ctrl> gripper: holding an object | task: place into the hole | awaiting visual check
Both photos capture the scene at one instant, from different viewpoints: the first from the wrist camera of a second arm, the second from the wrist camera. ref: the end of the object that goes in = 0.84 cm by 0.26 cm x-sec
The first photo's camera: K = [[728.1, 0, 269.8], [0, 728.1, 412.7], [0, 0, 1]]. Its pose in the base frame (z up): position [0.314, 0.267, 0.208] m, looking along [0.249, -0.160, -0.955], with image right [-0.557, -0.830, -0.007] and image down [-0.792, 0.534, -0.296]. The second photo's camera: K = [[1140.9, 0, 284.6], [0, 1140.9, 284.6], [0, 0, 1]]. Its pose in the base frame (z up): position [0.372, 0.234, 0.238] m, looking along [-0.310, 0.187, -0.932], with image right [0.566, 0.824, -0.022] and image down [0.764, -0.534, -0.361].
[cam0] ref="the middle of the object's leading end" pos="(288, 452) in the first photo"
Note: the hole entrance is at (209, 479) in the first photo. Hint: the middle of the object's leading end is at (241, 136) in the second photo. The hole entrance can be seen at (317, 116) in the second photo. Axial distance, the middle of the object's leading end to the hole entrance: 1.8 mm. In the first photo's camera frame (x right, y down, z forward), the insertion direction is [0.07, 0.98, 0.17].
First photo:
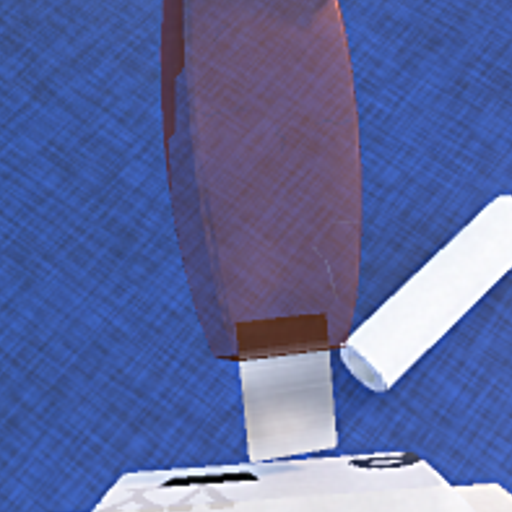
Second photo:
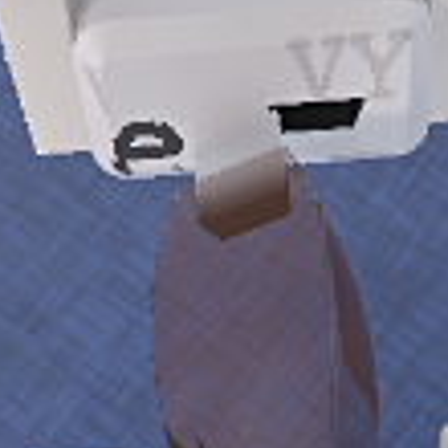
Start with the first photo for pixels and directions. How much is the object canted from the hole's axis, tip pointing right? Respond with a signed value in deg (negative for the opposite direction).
+1.2
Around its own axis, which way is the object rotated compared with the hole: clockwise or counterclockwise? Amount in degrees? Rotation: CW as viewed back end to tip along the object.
counterclockwise, 20.2°
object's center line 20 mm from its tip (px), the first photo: (267, 224)
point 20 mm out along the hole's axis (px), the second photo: (339, 253)
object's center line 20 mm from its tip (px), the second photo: (256, 279)
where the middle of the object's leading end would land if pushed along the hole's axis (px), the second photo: (240, 125)
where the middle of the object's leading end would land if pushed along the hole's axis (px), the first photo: (290, 471)
